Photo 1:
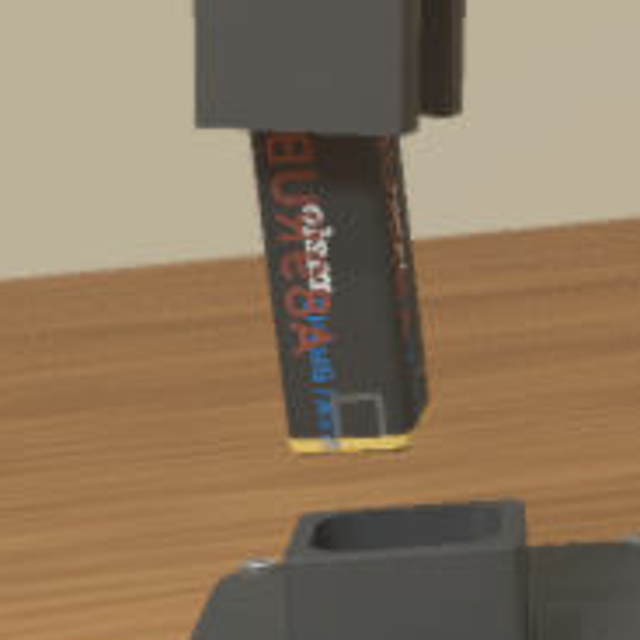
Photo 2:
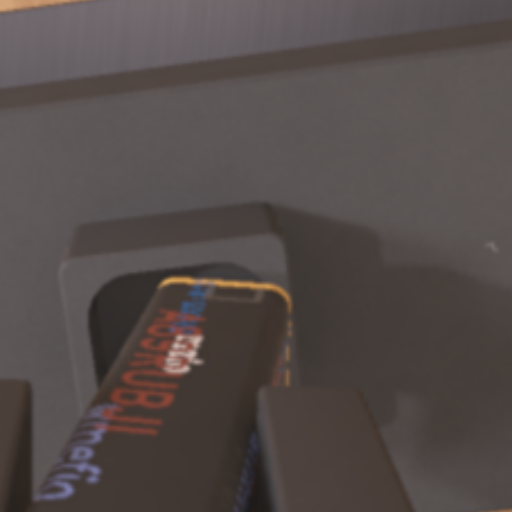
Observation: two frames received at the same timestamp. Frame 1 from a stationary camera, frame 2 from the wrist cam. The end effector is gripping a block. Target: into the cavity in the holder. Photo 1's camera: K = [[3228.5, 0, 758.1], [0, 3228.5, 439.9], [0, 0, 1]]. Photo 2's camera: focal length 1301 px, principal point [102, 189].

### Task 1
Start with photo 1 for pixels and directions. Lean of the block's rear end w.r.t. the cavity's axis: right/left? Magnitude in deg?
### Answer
2° left
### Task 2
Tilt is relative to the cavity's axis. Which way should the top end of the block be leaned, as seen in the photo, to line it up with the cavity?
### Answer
Right
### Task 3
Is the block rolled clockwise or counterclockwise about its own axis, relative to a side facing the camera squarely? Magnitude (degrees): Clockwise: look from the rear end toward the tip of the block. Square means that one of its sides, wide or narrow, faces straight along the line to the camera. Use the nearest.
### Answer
14° clockwise
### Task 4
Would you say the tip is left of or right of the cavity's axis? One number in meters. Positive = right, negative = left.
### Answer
-0.0041
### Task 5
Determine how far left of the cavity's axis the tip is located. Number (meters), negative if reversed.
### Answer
0.0041
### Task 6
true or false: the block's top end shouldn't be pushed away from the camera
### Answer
false
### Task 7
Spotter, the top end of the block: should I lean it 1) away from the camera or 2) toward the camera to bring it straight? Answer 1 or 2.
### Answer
1
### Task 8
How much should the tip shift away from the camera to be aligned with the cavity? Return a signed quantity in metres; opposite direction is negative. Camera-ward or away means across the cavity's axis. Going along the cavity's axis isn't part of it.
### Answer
-0.0047
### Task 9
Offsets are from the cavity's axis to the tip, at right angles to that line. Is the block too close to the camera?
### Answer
No.
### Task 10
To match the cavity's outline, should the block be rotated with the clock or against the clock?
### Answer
against
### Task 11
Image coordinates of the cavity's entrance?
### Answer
[406, 527]
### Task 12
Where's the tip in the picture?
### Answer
[362, 434]
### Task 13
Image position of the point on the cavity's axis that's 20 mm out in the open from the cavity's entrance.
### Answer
[393, 350]
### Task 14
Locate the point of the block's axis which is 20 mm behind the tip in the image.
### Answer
[341, 263]
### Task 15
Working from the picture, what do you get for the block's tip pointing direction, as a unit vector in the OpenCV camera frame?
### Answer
[0.08, 0.94, 0.33]
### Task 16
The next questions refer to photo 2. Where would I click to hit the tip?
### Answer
[221, 343]
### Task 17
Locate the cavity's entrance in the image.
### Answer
[184, 355]
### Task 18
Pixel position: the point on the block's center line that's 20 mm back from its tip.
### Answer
[195, 414]
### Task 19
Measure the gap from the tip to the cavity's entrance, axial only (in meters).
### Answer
0.0100
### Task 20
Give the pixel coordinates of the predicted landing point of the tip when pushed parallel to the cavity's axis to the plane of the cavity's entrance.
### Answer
[218, 314]
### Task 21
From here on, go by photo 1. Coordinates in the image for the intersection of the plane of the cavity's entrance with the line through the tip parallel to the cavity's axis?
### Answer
[369, 522]
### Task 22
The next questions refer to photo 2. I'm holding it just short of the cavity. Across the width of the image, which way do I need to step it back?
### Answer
To the left.
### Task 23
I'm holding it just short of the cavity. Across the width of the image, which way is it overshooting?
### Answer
To the right.
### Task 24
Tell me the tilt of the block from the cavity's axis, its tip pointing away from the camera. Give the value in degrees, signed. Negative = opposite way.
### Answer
1
